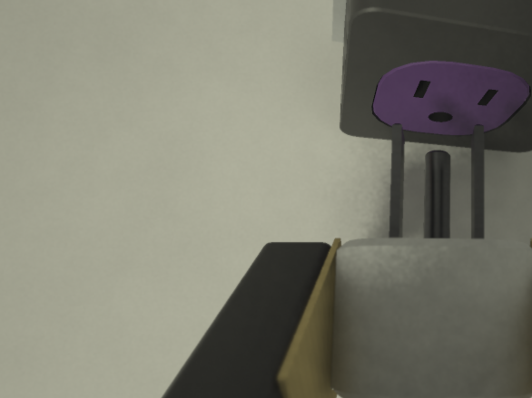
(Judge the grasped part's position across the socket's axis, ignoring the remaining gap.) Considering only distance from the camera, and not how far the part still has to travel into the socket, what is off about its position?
It is too close to the camera
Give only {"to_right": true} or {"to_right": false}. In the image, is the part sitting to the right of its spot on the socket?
{"to_right": false}
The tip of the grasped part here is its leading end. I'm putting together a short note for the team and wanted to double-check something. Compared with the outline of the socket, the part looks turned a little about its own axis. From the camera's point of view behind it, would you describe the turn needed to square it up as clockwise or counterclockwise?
Clockwise
